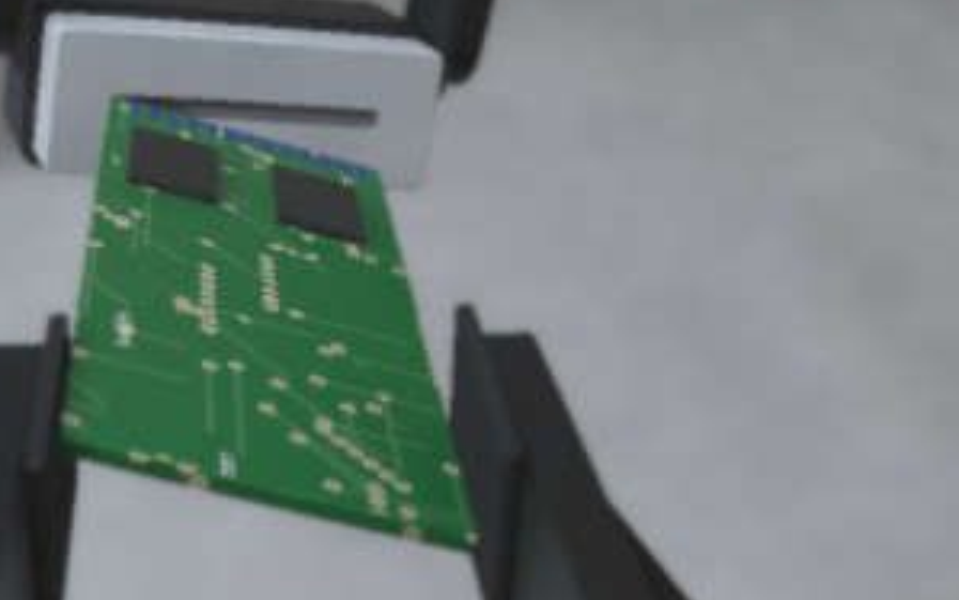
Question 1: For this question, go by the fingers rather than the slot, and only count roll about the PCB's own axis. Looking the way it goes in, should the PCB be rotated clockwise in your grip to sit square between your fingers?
No
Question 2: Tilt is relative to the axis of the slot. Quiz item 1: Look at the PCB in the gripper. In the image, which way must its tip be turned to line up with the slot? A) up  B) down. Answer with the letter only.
B
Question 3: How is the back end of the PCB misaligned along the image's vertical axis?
Tilted down
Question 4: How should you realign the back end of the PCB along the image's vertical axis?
Tilt it up
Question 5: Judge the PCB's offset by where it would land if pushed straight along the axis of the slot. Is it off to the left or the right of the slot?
left
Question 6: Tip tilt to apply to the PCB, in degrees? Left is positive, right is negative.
+13.4°
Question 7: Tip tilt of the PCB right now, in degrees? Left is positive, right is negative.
-13.4°
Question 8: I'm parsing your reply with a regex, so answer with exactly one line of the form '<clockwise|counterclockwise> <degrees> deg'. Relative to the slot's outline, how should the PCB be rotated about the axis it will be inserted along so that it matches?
counterclockwise 9.3 deg
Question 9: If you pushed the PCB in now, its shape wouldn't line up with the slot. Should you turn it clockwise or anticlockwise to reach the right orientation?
Turn it anticlockwise.
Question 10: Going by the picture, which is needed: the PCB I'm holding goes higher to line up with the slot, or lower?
higher
